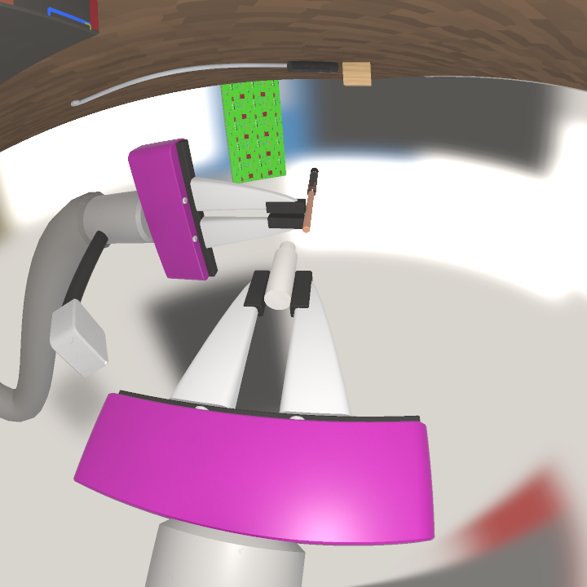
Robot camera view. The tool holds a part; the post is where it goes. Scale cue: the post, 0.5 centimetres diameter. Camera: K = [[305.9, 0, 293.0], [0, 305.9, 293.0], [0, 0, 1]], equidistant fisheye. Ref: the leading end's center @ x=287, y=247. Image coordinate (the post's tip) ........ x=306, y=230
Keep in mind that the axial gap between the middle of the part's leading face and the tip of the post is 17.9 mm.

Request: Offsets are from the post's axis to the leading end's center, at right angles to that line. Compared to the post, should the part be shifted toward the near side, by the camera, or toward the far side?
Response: Toward the near side, 4 mm.
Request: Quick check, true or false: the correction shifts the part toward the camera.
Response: True
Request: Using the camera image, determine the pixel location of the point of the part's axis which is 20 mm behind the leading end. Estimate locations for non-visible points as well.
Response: x=284, y=267
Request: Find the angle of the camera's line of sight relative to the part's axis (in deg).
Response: 34 deg
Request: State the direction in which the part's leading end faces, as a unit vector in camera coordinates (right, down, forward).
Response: [0.09, -0.67, 0.74]
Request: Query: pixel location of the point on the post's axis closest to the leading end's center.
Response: x=304, y=244
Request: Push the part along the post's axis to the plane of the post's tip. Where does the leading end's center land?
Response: x=291, y=232
